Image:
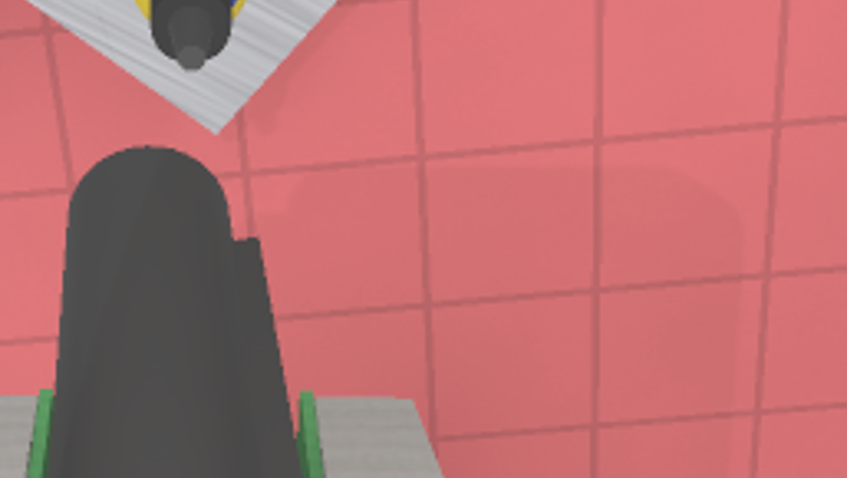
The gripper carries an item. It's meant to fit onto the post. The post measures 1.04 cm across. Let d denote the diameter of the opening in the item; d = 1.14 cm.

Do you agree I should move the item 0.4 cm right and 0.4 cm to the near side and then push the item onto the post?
Not yet. Tilt the item's back end 2 deg left and 4 deg to the far side, pivoting on its leading end. Then make that move, and guide it straight on.
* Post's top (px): (191, 58)
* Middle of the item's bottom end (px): (148, 218)
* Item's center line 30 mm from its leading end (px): (155, 396)
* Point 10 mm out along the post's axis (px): (191, 98)
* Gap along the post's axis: 2.8 cm
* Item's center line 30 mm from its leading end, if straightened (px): (140, 417)
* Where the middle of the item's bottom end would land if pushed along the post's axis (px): (154, 89)
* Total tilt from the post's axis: 4 deg
